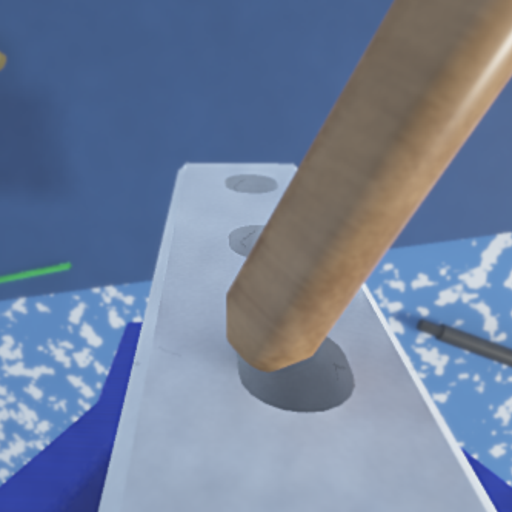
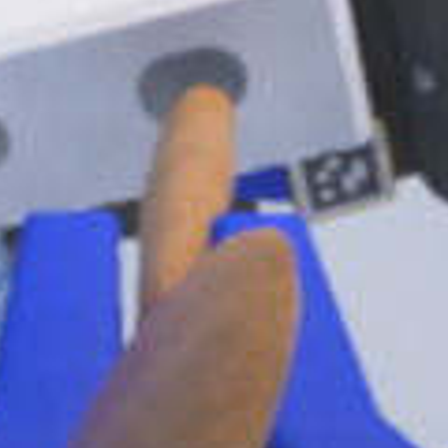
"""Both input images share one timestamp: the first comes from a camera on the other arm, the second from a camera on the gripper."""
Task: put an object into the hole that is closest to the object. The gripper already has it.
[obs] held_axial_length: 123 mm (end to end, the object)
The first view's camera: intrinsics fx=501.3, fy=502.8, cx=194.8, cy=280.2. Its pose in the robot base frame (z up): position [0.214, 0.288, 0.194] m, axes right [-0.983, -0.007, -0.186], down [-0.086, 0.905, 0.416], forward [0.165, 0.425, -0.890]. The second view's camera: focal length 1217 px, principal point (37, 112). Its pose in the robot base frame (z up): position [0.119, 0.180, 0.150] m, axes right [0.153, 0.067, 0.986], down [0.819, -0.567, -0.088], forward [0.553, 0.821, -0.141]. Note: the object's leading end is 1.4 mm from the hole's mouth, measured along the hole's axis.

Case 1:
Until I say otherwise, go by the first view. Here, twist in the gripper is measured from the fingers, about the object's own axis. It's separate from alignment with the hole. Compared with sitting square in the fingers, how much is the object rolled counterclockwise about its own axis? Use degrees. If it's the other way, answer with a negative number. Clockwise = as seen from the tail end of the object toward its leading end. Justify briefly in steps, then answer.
Across its leading end, its midline runs from (232, 329) to (271, 371)
Square in the fingers, that would run from (224, 334) to (278, 365)
So it's rolled about 33° clockwise
Final answer: -33

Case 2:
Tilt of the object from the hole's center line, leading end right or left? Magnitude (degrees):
Left, 25°

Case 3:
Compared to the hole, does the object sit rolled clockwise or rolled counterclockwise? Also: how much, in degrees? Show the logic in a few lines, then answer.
Across its leading end, its midline runs from (232, 329) to (271, 371)
Matched to the hole, that would run from (249, 332) to (253, 369)
So it's rolled about 42° counterclockwise
Final answer: Counterclockwise, 42°

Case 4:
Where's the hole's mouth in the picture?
(293, 363)

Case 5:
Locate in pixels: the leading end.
(251, 349)

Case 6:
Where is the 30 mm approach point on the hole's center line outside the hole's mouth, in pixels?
(326, 58)

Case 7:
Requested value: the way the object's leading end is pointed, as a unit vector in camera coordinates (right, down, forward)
[-0.43, 0.80, 0.43]

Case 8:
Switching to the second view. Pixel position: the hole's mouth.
(192, 87)

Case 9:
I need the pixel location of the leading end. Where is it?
(197, 120)

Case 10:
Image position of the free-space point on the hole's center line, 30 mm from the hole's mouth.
(211, 228)

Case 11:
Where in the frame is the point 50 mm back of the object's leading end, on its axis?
(183, 212)

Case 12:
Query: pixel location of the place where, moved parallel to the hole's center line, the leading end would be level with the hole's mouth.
(197, 114)

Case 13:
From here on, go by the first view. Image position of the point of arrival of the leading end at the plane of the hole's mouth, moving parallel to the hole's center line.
(250, 360)

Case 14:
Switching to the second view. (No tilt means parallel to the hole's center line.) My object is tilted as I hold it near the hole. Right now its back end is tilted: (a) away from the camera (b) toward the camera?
b

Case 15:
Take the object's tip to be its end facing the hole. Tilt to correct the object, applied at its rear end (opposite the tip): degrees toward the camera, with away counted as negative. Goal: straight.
-25°
